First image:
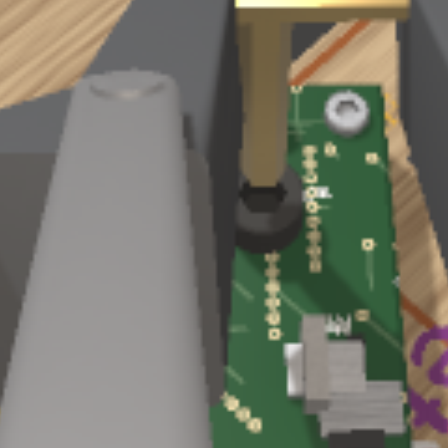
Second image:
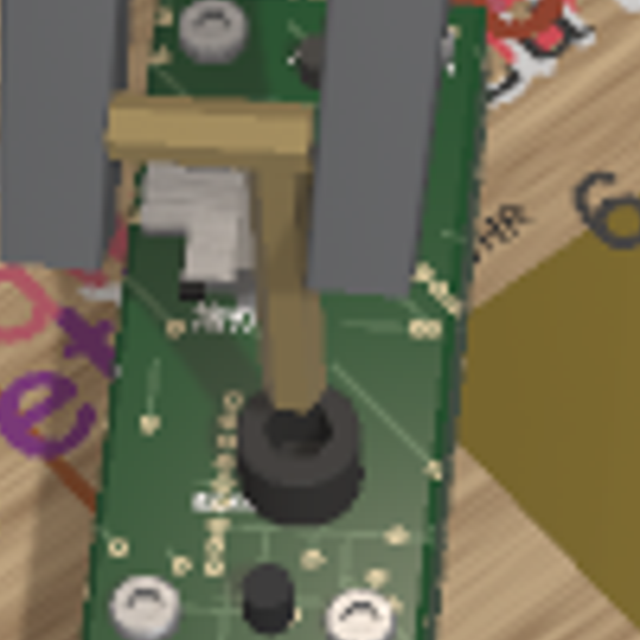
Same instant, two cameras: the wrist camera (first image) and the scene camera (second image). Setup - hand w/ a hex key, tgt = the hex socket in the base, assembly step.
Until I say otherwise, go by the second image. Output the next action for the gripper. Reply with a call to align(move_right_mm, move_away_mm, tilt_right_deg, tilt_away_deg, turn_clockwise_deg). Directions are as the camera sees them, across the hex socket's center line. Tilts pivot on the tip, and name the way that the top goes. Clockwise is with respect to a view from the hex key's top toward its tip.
align(0.1, 0.0, 0, 0, 0)
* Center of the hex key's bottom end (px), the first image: (263, 169)
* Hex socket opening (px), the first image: (262, 193)
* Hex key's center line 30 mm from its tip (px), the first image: (264, 41)
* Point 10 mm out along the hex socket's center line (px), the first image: (262, 158)
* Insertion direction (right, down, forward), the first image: [-0.05, 0.57, 0.82]
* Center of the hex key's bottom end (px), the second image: (294, 389)
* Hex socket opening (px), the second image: (298, 430)
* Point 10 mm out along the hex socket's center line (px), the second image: (293, 368)
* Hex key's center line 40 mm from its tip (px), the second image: (277, 127)
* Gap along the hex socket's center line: 6.7 mm
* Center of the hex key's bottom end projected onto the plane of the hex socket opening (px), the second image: (297, 430)
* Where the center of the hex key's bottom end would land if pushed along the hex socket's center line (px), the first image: (263, 192)
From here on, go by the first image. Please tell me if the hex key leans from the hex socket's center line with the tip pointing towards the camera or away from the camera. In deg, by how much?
0.0°
